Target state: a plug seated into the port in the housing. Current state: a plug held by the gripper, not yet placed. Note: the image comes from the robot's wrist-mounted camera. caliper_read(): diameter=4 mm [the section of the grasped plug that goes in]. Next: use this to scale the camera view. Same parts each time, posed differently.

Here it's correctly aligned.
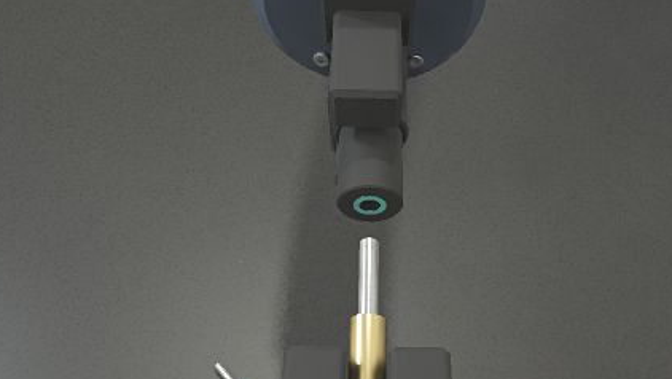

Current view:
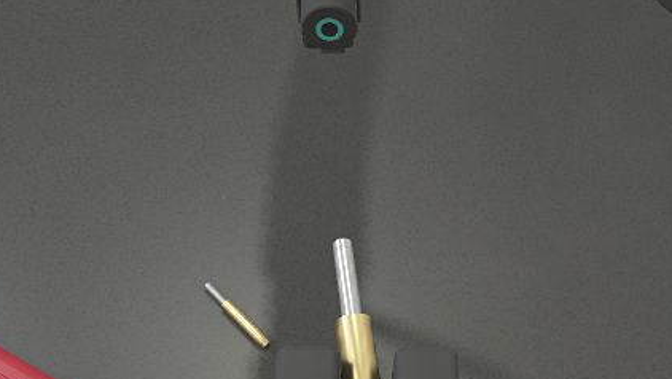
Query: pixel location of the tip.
(341, 241)

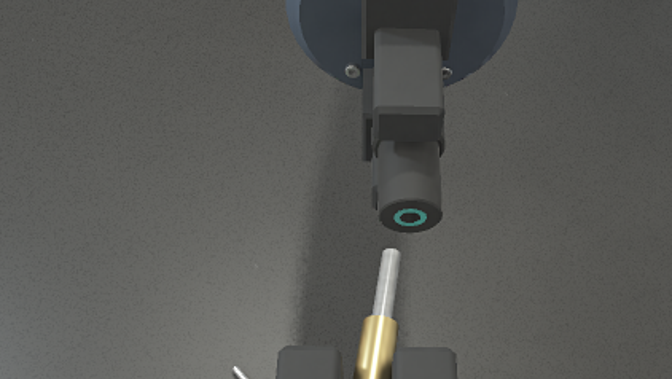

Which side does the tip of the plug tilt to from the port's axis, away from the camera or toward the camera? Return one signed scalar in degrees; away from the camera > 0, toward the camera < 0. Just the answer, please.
9

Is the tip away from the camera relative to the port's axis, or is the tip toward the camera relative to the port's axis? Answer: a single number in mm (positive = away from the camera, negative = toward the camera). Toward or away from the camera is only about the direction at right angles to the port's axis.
-0.8

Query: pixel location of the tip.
(392, 252)

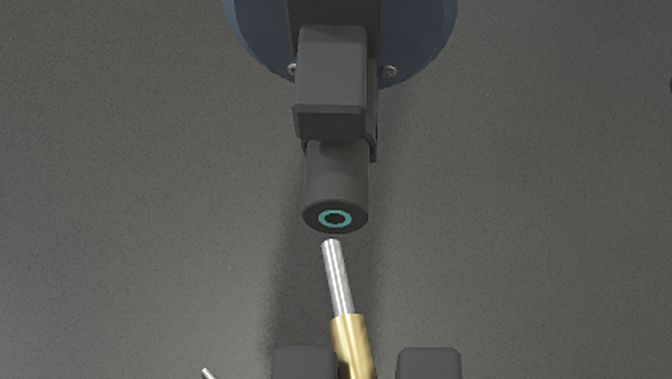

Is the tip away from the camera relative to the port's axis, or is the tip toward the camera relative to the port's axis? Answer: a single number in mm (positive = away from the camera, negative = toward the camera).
-2.2

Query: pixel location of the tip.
(330, 242)

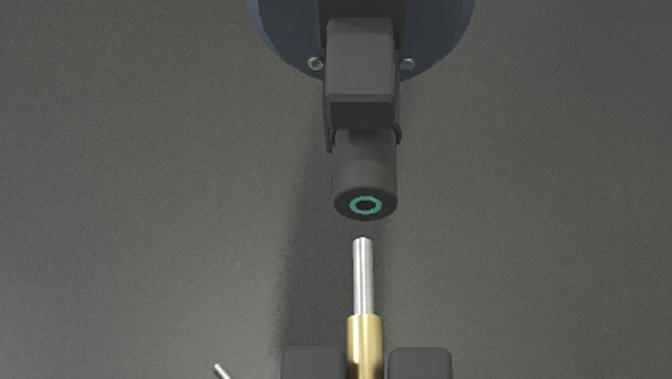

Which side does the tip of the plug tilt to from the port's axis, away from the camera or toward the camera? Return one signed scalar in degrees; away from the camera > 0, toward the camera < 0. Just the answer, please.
0

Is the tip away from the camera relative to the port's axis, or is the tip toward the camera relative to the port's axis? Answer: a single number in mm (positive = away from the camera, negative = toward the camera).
-3.8

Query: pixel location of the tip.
(362, 240)

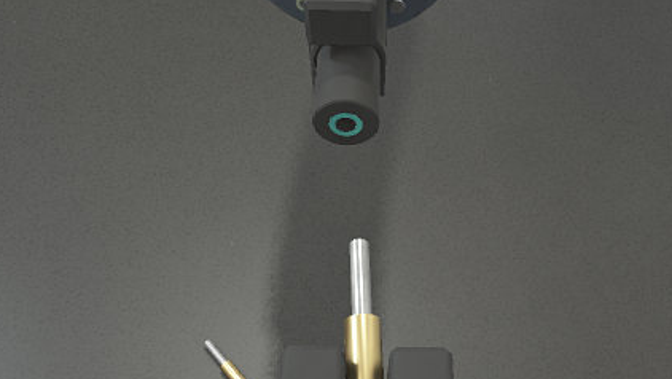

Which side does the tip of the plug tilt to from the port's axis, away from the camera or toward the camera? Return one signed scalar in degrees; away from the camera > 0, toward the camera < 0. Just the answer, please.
0

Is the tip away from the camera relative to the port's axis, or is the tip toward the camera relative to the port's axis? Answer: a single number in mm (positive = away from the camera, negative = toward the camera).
9.5

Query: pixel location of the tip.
(359, 241)

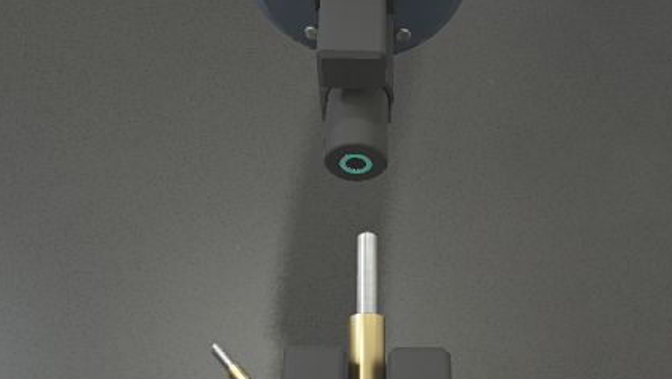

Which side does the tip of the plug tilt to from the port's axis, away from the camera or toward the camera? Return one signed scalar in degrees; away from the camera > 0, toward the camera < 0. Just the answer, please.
-5

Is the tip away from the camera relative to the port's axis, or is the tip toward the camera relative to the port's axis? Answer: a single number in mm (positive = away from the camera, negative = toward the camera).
-3.0

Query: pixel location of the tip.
(367, 234)

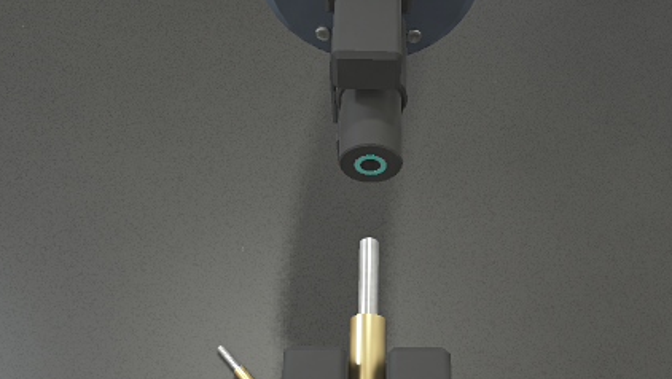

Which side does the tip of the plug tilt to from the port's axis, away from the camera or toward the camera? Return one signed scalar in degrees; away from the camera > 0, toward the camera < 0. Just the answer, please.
0

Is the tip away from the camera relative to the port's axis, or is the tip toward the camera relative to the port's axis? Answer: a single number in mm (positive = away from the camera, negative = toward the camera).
0.0

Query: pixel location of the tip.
(369, 240)
